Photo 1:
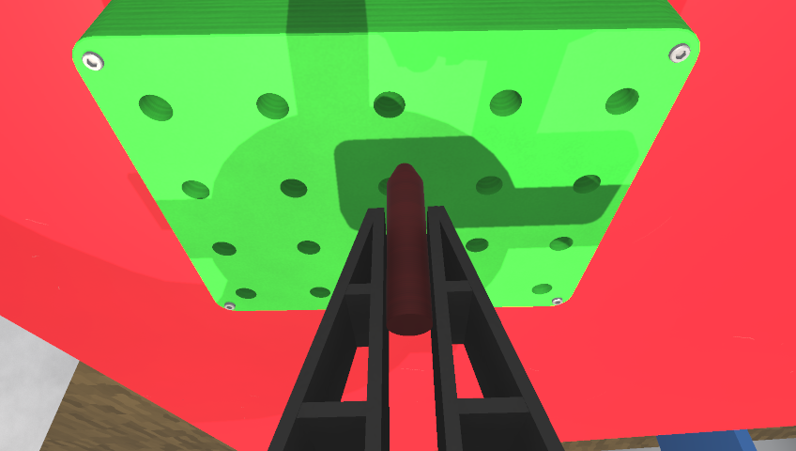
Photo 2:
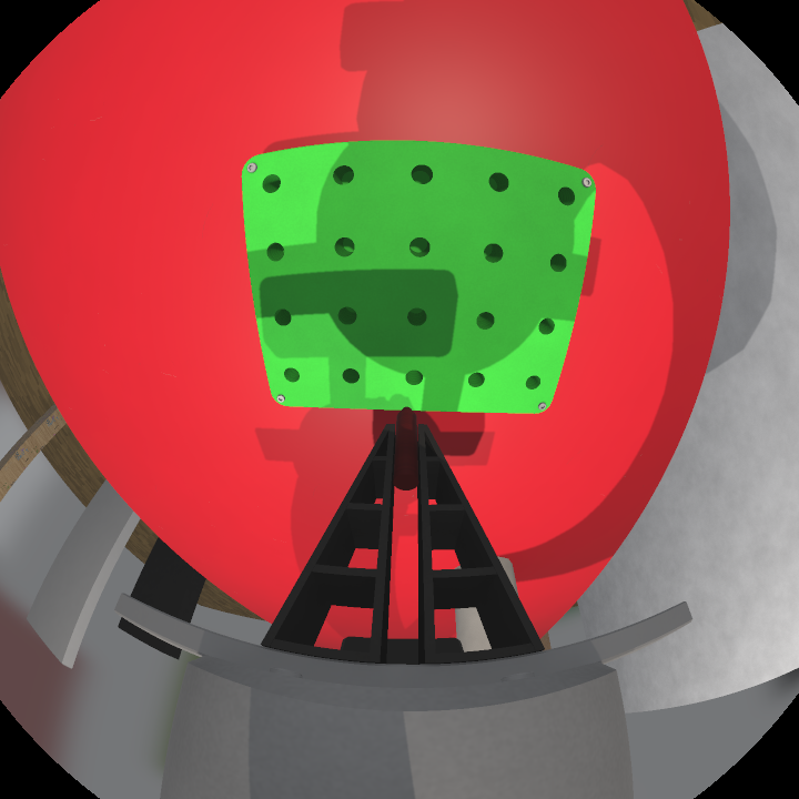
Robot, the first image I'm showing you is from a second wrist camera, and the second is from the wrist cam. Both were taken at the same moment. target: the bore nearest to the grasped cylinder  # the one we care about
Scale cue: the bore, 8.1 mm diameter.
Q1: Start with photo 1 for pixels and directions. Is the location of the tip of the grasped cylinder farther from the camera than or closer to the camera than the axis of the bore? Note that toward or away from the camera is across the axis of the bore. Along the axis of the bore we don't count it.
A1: Closer

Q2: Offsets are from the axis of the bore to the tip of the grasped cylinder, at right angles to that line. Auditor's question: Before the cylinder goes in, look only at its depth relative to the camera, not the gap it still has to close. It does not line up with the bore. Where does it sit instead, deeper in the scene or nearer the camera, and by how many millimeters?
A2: Nearer the camera, 1.0 mm
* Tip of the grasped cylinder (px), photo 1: (404, 169)
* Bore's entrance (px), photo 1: (389, 105)
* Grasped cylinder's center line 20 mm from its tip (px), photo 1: (406, 243)
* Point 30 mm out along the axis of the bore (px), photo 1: (389, 191)
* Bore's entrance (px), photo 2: (414, 377)
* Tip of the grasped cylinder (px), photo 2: (406, 410)
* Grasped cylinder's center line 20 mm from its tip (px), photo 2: (406, 444)
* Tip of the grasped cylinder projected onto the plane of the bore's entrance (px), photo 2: (406, 379)
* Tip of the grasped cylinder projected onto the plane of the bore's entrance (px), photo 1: (402, 101)

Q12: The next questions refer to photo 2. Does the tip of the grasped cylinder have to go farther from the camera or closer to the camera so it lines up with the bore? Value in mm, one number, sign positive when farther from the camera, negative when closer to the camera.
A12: -0.9

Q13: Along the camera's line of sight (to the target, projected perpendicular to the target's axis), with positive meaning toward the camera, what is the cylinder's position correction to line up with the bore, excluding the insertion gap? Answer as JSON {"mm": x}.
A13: {"mm": 0.9}

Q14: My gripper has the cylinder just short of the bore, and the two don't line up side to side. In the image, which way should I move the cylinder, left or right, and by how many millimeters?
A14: Right, 3.3 mm
